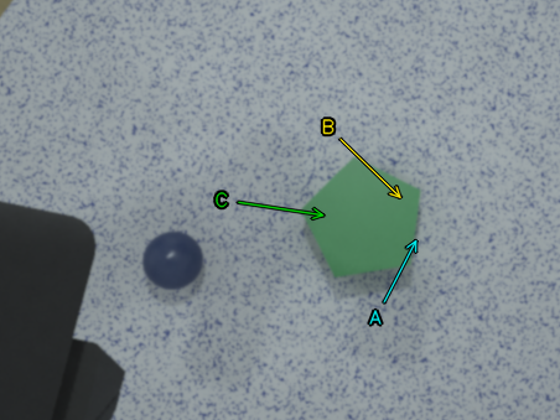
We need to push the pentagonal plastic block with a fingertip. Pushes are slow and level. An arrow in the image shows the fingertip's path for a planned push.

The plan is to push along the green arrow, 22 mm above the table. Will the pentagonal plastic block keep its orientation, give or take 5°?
Yes

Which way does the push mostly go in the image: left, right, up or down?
right

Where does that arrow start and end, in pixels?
From (238, 202) to (322, 215)
